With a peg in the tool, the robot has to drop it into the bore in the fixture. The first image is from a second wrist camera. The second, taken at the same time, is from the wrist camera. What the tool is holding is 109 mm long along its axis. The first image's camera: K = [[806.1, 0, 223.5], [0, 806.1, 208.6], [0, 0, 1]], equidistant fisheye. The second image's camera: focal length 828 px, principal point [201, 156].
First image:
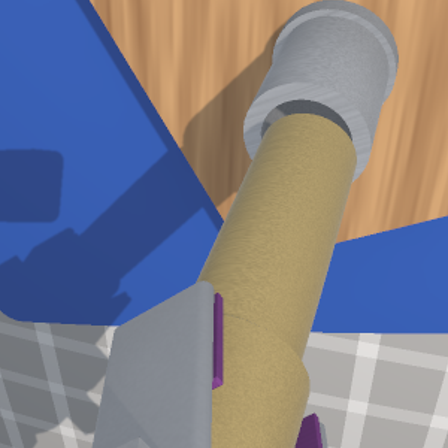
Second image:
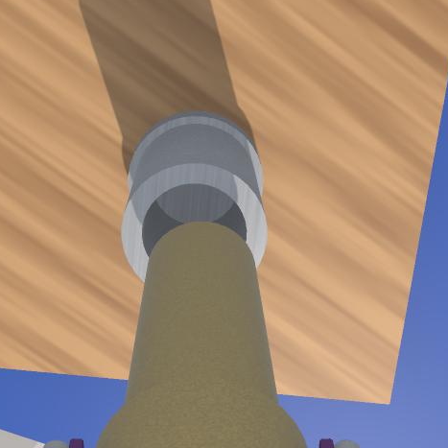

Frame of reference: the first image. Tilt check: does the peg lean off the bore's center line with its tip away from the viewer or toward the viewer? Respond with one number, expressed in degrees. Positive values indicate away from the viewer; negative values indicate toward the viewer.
0
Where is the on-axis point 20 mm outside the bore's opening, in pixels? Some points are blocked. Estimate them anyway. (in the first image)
[288, 187]
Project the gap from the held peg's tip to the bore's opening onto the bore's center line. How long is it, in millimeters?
12 mm
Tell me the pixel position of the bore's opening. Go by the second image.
[194, 233]
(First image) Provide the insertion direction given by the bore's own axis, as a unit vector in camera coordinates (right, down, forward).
[0.28, -0.59, 0.76]
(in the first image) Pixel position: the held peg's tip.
[308, 155]
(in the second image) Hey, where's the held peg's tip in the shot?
[201, 273]
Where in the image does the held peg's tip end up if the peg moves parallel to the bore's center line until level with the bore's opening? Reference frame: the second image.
[201, 252]
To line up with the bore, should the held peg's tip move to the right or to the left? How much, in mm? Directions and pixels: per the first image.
2 mm left
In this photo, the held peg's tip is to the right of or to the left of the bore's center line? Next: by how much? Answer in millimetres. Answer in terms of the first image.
2 mm right
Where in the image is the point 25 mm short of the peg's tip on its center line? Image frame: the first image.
[284, 221]
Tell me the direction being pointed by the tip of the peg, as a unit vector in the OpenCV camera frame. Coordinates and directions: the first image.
[0.28, -0.59, 0.76]
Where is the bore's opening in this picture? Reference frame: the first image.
[306, 140]
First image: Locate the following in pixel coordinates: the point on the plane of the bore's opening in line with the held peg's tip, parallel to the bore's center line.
[317, 129]
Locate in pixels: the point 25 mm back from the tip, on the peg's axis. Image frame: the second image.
[201, 327]
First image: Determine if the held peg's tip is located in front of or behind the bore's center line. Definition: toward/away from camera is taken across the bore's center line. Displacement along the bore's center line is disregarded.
In front
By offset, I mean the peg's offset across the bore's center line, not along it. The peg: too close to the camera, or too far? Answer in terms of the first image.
Too close
